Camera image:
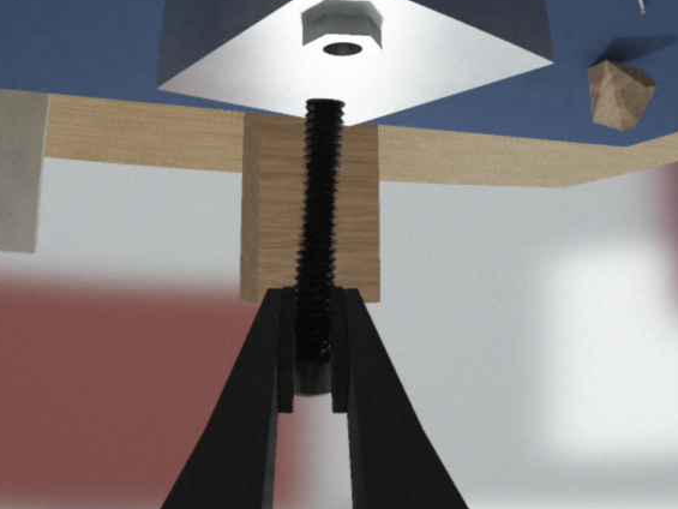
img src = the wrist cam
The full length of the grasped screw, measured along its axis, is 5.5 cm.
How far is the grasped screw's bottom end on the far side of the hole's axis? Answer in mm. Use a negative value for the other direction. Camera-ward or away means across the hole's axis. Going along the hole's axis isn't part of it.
-3.2
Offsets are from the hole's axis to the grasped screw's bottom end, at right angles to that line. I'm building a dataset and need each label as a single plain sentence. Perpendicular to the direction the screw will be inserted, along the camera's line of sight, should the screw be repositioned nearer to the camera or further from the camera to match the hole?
It should be repositioned further from the camera.
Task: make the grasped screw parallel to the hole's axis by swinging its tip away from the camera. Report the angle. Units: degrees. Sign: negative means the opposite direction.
+6.4
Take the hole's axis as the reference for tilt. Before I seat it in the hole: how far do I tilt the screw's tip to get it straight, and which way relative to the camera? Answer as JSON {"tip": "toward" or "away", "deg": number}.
{"tip": "away", "deg": 6.4}
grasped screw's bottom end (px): x=325, y=101
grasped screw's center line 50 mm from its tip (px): x=309, y=364
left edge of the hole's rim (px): x=321, y=49
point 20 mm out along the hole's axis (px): x=343, y=147
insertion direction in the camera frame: [0.01, -0.96, 0.26]
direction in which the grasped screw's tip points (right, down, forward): [0.06, -0.99, 0.15]
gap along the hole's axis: 11.7 mm
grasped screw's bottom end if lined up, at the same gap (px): x=343, y=105
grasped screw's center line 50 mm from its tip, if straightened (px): x=324, y=372
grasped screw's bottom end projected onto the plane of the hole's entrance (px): x=325, y=43
